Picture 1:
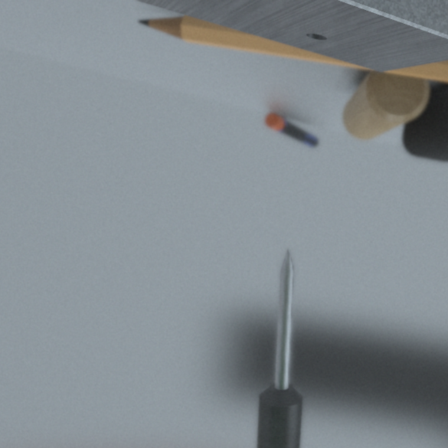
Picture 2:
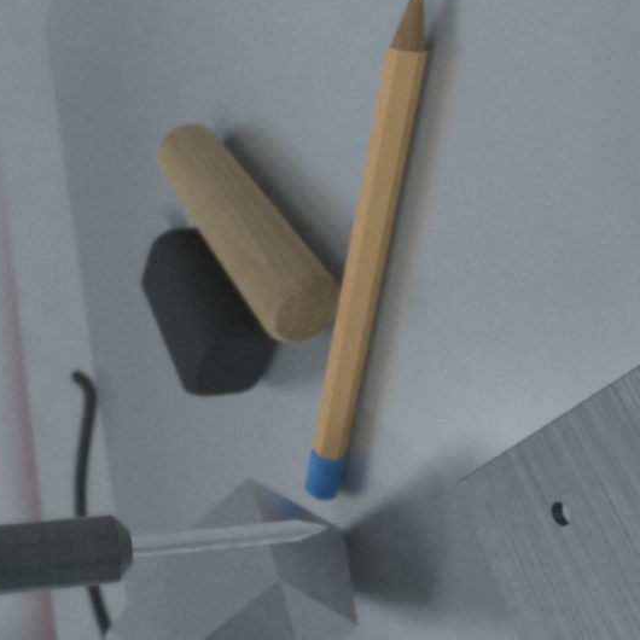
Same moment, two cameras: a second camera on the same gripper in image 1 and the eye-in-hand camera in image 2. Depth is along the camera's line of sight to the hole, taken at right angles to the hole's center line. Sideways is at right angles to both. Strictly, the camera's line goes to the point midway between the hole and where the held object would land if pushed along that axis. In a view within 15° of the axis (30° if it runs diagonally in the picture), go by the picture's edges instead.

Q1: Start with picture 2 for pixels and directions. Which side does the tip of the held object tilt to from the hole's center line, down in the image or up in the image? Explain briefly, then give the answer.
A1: Tip at (325, 527)
30 mm back along its center line: (110, 548)
If it were straight, that would be at (118, 556)
The difference has a component of 9.6 px up in the image
At about 8.17 px/mm, that's 9.6 / 8.17 = 1.2 mm
Its tail end leans asin(1.2 / 30) = 2° that way, so its tip points down in the image
=> Down

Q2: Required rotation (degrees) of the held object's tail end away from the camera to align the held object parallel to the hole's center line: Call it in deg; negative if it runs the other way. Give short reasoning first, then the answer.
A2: If it were straight, the held object would be seen about 61° from end-on
It's seen about 69° from end-on
Its tail end leans 69 - 61 = 8° away from the camera, so its tip points towards the camera
=> -8

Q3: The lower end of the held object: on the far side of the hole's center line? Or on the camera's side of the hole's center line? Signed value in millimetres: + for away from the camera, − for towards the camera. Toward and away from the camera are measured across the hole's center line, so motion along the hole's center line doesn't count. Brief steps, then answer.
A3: Picture 2: tip at (325, 527), hole at (560, 513)
Picture 1: tip at (288, 248), hole at (316, 36)
Let g be the gap along the axis, d the offset away from picture 2's camera, and s the offset downward in picture 2
s ≈ -2.6 mm
In picture 2 it looks 28.8 mm out along the axis: 0.76 g + 0.65 d + 0.01 s = 28.8
In picture 1 it looks 0.3 mm across the axis (right is positive): 0.8 d + 0.6 s = 0.3
Solving: g = 35.9 mm, d = 2.3 mm
=> 2.3

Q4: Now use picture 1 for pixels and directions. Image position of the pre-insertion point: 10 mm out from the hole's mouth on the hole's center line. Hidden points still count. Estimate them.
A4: (308, 98)

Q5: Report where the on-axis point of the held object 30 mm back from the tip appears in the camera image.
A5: (280, 398)

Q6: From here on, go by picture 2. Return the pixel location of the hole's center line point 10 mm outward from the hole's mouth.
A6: (502, 522)

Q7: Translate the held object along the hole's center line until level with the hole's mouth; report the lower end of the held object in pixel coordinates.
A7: (543, 497)

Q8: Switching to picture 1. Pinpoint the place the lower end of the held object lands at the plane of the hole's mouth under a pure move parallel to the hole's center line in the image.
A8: (317, 42)

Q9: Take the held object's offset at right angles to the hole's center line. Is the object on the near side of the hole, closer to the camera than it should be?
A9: No

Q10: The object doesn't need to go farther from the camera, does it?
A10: No, it doesn't.
